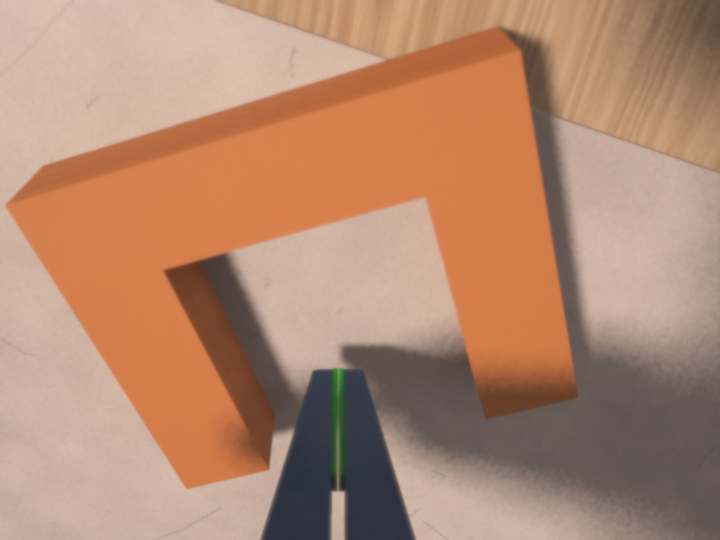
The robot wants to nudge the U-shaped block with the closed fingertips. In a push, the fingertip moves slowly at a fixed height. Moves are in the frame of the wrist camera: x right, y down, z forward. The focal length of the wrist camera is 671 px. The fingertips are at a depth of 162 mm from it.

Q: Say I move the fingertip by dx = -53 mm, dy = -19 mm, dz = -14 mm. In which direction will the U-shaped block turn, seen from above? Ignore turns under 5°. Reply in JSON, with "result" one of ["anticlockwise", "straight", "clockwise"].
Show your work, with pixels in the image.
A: The push goes from (338, 375) to (95, 297).
In the image, it goes mostly left.
The center of mass is at (311, 259). Projected to the push's height, it's at (311, 265).
The push's line passes below the center of mass.
Pushing left, below the center of mass, turns it clockwise.
Answer: {"result": "clockwise"}

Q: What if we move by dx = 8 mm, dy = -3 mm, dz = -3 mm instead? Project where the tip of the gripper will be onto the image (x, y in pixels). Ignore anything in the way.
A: (373, 364)

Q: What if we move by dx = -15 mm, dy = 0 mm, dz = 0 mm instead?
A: (275, 375)

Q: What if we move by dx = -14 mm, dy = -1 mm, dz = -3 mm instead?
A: (276, 373)
